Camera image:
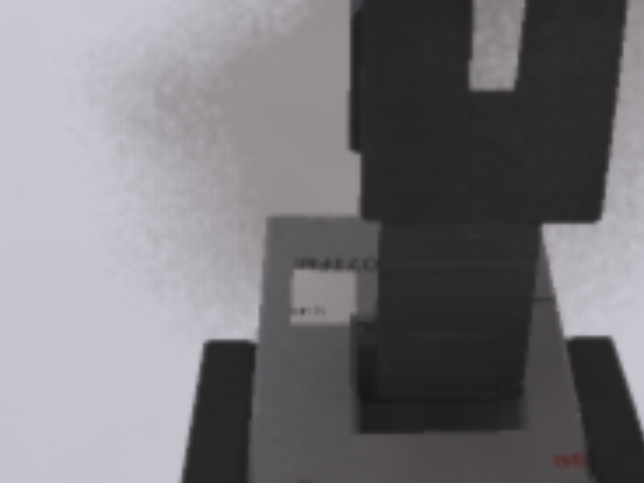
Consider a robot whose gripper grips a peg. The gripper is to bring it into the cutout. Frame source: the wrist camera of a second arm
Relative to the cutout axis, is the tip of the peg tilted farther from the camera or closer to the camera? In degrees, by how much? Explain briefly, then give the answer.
Tip at (445, 358)
10 mm back along its center line: (451, 279)
If it were straight, that would be at (451, 285)
The difference has a component of 6.2 px farther from the camera
At about 6.96 px/mm, that's 6.2 / 6.96 = 0.9 mm
Its rear end leans asin(0.9 / 10) = 5° that way, so its tip points closer to the camera
=> Closer, 5°
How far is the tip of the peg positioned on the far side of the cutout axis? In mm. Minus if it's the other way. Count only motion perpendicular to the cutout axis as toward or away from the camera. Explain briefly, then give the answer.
Tip at (445, 358), cutout at (436, 369)
Gap along the axis ≈ 1.2 mm
Pushed straight in, it lands at (445, 367)
Its miss has a component of 3.1 px farther from the camera
Scale that way ≈ 7.06 px/mm
Offset = 3.1 / 7.06 = 0.4 mm
=> 0.4
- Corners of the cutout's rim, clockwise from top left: (356, 317), (506, 315), (523, 425), (358, 429)
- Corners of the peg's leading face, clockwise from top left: (384, 320), (502, 321), (512, 399), (384, 399)
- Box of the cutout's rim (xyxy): [356, 315, 523, 429]
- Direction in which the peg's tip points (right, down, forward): [0.00, 0.92, 0.40]
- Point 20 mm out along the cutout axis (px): (447, 214)
